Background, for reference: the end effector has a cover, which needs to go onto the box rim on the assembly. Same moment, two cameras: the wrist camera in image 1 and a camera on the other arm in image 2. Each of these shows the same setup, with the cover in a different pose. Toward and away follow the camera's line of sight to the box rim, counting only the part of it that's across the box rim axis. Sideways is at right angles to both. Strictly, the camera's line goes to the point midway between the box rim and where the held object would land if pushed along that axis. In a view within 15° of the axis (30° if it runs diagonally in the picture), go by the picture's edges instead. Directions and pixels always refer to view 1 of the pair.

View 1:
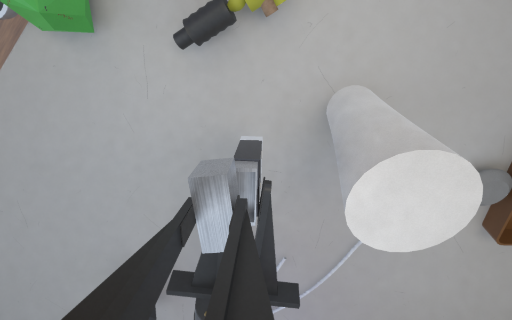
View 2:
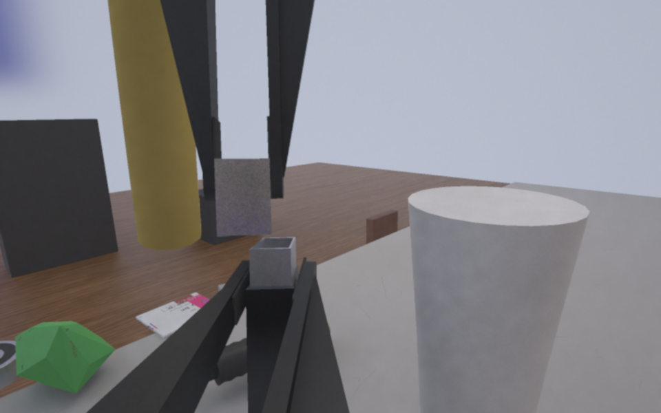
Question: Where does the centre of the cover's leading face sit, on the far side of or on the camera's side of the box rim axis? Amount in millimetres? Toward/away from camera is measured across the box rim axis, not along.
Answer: 1 mm to the camera's side
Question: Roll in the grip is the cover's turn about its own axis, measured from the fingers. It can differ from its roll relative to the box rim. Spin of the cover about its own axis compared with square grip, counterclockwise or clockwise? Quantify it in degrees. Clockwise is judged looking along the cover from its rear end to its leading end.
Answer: 7° counterclockwise
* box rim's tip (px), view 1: (244, 197)
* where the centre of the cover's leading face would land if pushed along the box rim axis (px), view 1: (224, 189)

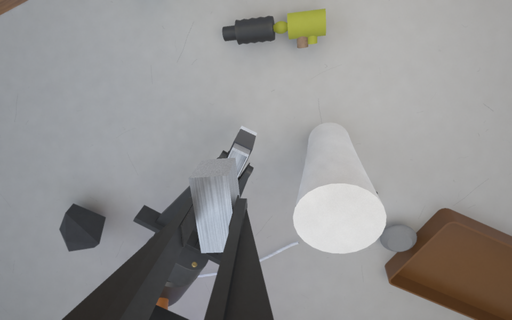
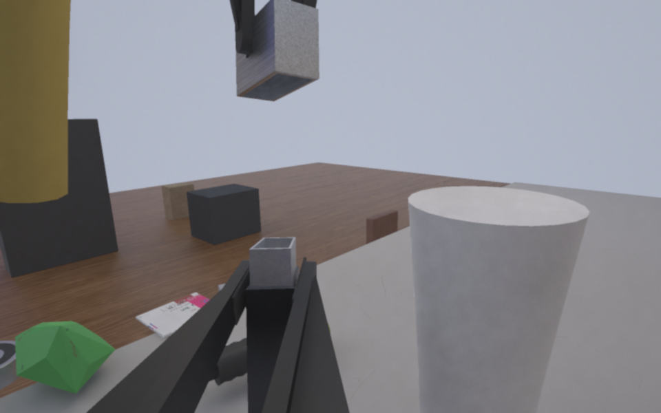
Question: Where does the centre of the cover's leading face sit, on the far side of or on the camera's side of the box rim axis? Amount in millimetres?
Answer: 11 mm to the camera's side
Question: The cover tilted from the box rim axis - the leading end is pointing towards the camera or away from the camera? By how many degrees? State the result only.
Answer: 1° towards
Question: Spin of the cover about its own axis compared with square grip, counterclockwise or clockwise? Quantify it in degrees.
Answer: 5° counterclockwise
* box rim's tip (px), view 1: (231, 171)
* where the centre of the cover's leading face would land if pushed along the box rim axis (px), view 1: (236, 158)

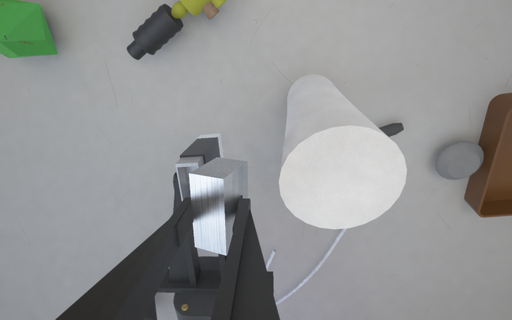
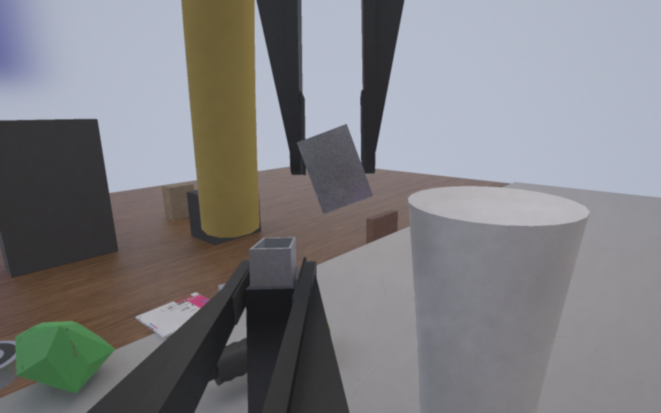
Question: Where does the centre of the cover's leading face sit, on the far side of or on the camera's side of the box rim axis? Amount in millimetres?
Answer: 17 mm to the camera's side
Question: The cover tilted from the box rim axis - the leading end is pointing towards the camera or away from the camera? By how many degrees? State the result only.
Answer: 10° towards
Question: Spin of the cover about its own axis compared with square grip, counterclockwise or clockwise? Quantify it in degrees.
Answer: 0°
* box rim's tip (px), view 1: (191, 191)
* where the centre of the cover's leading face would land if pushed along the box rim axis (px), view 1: (236, 183)

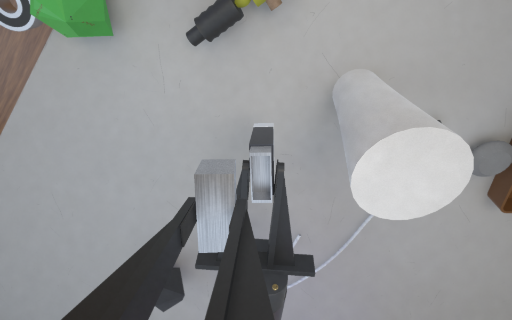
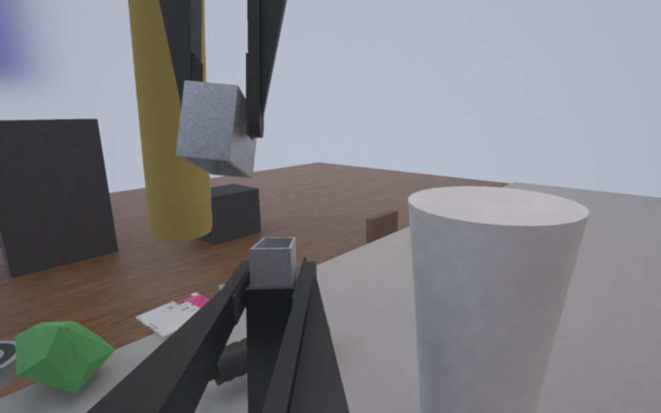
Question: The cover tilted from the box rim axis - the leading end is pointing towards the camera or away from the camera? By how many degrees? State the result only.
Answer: 7° away
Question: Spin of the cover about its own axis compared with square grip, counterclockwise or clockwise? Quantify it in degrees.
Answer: 0°
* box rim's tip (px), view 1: (261, 178)
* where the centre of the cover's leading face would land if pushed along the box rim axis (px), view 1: (227, 173)

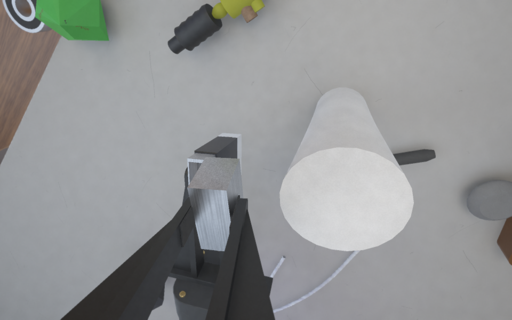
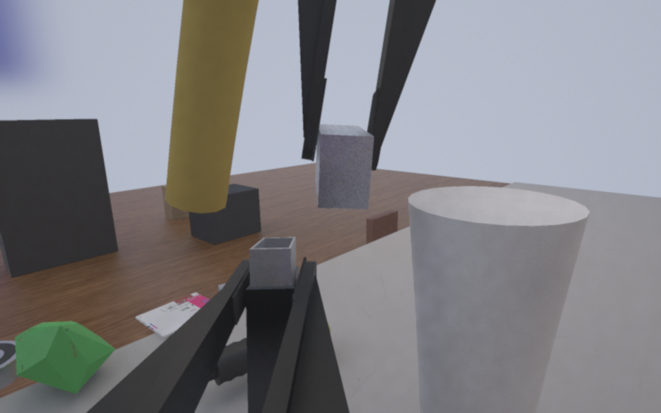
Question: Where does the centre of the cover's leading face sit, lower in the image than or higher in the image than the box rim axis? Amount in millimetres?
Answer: 8 mm higher
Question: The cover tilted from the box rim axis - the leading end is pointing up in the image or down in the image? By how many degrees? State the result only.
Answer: 16° up
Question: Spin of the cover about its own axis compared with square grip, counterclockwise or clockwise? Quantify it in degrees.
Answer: 2° counterclockwise
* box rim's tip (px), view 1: (198, 186)
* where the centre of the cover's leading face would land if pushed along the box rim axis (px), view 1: (236, 176)

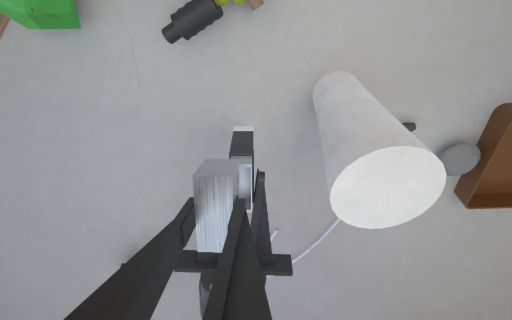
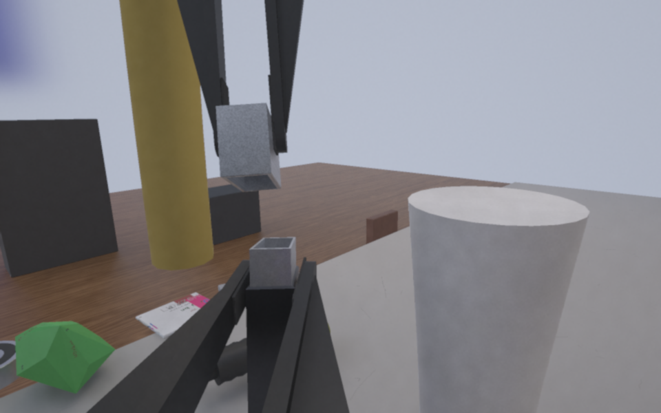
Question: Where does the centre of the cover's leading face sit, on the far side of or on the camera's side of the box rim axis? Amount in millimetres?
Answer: 9 mm to the camera's side
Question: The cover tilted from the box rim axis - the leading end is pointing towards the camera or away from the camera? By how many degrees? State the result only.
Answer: 6° away
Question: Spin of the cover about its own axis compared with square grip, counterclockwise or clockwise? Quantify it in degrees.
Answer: 0°
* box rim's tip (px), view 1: (241, 189)
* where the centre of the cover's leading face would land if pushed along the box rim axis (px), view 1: (226, 174)
